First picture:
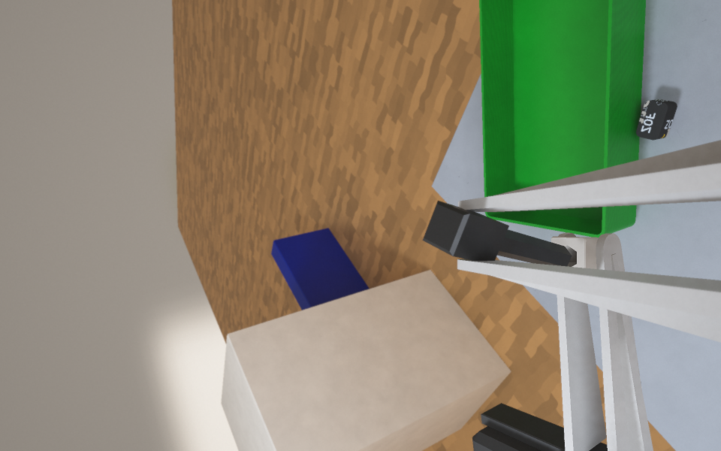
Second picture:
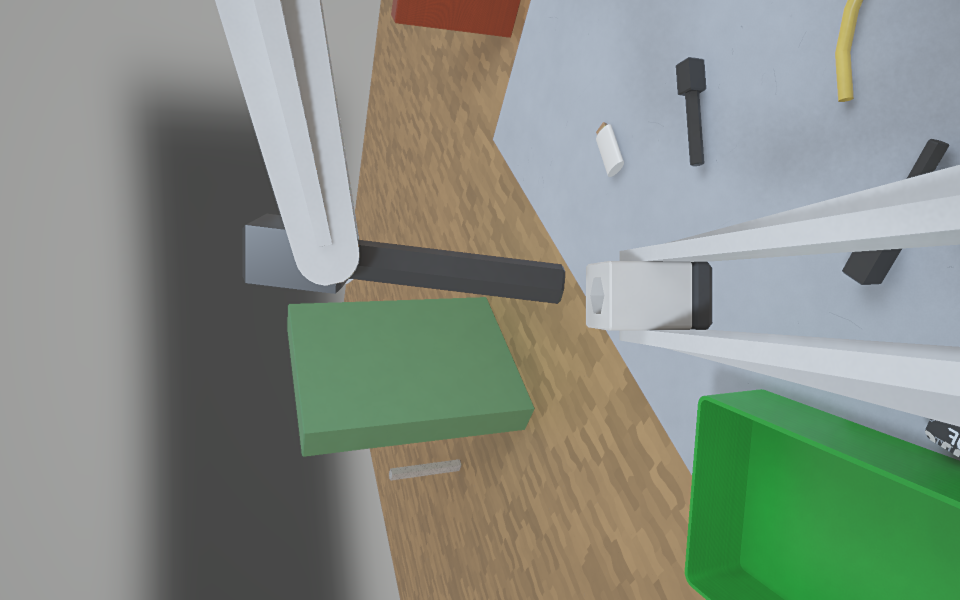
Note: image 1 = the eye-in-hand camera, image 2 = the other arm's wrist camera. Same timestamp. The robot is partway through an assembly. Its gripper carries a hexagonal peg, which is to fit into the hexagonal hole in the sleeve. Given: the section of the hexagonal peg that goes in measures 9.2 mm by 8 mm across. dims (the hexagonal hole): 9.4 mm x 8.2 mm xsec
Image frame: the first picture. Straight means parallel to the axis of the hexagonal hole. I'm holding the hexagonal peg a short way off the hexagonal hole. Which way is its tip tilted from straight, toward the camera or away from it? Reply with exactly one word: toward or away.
away
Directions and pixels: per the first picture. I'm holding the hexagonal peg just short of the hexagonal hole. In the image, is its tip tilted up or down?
Down
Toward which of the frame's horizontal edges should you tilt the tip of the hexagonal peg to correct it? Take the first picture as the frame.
Toward the top edge
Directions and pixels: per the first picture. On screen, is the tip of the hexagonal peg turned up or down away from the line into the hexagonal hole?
down
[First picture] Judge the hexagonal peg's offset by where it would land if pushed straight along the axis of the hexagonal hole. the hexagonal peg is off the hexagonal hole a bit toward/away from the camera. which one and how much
toward, 3 mm
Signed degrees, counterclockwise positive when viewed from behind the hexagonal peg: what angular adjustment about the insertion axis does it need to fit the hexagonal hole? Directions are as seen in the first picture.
+19
